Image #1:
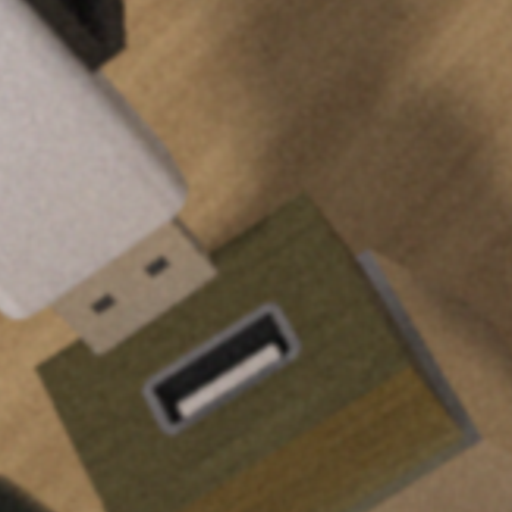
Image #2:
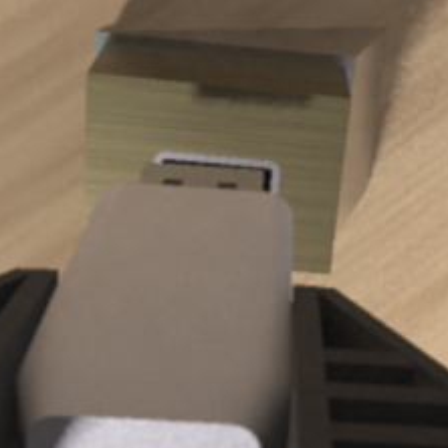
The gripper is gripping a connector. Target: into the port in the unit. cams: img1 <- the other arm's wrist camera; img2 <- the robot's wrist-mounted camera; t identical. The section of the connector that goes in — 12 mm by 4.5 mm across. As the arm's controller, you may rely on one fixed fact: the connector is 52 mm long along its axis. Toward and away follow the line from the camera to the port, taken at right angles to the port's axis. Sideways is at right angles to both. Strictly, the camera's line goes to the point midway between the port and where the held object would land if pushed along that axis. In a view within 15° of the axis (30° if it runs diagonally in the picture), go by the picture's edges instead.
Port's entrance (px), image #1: (221, 369)
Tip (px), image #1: (149, 297)
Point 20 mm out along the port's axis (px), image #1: (122, 262)
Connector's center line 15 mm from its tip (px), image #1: (68, 212)
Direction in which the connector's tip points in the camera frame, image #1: [0.45, 0.39, 0.81]
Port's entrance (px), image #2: (216, 183)
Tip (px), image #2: (203, 186)
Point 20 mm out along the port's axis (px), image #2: (205, 253)
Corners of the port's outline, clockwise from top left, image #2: (161, 157), (273, 167), (269, 207), (159, 197)
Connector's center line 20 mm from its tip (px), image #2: (186, 263)
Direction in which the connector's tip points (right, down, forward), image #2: [-0.02, -0.41, 0.91]
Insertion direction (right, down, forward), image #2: [-0.03, -0.42, 0.91]
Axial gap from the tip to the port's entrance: 10.0 mm
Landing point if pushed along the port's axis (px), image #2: (208, 155)
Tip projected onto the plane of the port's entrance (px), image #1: (196, 349)

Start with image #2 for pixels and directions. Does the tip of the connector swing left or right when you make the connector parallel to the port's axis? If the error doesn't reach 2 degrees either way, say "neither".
neither

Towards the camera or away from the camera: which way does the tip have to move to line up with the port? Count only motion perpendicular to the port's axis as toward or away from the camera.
Away

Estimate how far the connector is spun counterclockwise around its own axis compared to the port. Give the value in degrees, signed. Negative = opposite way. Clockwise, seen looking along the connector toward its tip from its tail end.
1.7

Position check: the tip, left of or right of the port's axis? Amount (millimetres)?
1.3 mm left

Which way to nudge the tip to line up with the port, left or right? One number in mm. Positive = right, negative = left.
1.3
